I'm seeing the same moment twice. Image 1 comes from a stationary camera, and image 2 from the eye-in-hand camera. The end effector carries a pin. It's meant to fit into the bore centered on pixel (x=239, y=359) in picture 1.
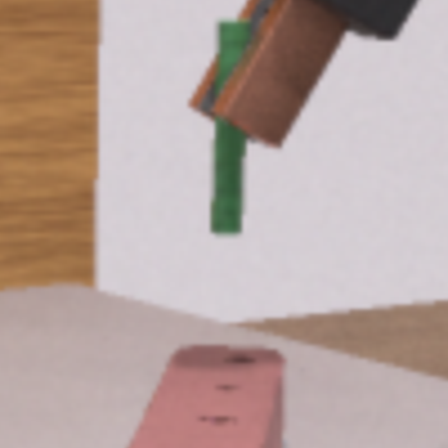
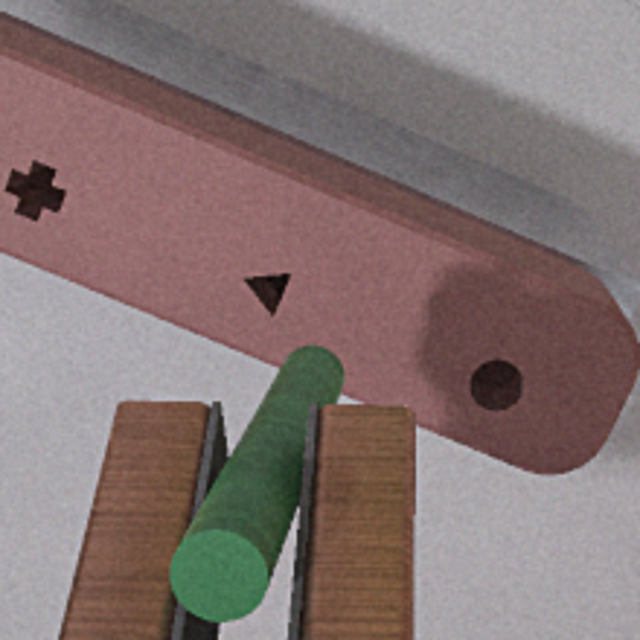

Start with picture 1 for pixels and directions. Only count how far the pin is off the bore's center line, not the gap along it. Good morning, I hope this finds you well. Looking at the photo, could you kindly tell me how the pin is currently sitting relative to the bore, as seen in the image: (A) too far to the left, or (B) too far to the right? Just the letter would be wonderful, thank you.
A
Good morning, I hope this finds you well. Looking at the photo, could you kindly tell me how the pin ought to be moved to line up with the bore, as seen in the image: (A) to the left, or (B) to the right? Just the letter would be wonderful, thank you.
B
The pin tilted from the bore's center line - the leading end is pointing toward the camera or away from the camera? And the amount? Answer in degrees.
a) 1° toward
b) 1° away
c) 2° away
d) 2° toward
c
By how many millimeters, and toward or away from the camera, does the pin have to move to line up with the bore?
23.3 mm away from the camera.
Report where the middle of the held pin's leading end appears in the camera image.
(226, 232)
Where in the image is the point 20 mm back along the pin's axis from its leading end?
(230, 136)
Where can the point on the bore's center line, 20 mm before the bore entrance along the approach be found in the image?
(242, 269)
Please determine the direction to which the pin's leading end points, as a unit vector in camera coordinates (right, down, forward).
[-0.01, 0.97, 0.26]
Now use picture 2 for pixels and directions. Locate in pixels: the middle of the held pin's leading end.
(313, 375)
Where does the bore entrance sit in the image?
(496, 385)
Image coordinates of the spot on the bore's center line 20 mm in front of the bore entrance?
(506, 440)
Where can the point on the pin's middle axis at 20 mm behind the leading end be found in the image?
(279, 446)
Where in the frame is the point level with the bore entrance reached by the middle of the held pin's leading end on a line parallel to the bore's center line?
(337, 301)
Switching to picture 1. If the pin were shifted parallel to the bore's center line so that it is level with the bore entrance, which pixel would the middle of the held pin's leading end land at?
(222, 379)
